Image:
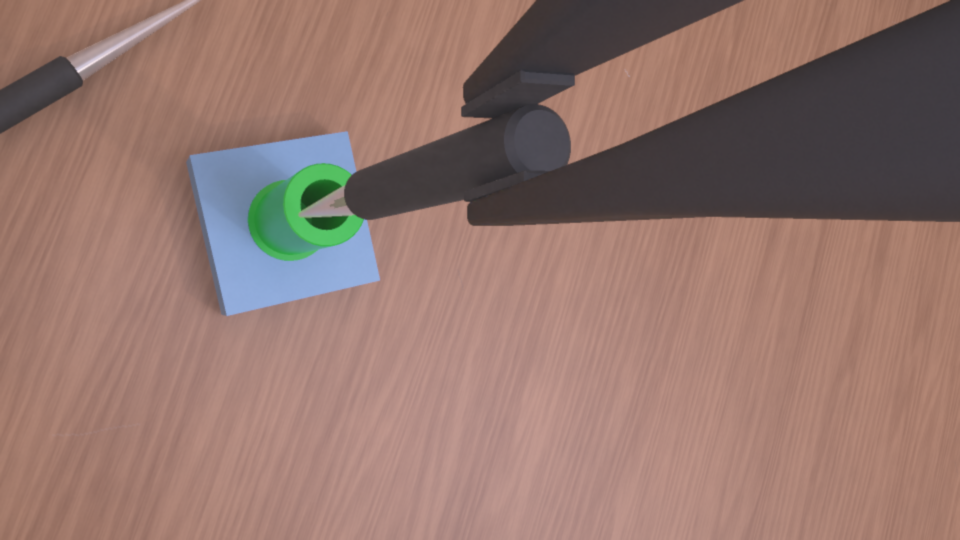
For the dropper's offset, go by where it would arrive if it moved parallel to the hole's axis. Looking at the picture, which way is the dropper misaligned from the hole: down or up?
Down
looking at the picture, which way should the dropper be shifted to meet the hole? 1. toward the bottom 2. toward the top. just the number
2
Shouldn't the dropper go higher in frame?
Yes
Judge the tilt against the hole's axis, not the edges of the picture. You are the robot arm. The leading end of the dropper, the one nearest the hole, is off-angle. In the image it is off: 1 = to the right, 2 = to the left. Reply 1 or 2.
2
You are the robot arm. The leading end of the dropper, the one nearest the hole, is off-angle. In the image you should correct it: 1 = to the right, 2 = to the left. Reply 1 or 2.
1
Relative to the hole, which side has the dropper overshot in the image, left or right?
Left
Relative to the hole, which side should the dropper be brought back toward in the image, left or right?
Right
